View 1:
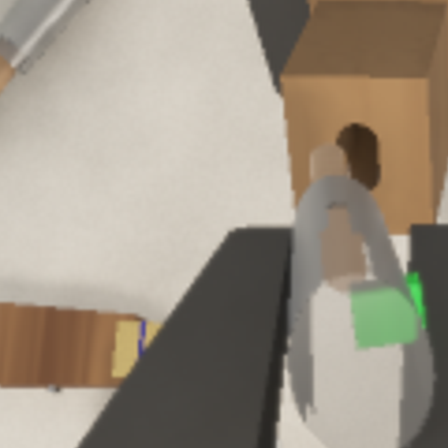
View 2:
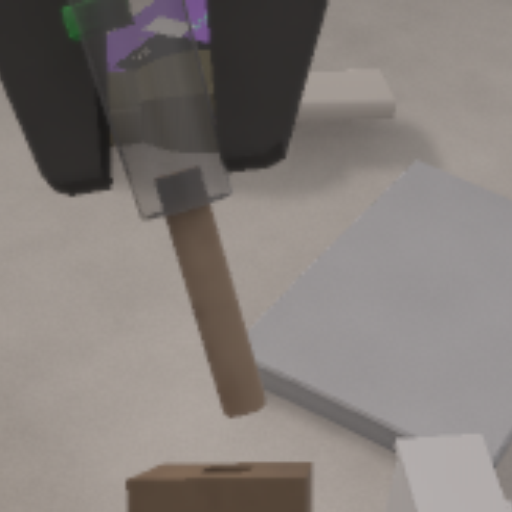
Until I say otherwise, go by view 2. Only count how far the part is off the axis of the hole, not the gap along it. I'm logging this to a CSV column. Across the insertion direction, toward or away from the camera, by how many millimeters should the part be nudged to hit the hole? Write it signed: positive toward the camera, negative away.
-1.0
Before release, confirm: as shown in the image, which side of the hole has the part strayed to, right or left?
Right
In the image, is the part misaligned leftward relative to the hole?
No
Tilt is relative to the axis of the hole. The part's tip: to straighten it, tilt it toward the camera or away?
Toward, by 14°.
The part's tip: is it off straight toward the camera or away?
Away, by 14°.
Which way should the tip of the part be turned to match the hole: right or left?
Left
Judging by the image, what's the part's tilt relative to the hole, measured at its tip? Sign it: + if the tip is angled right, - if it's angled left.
15°
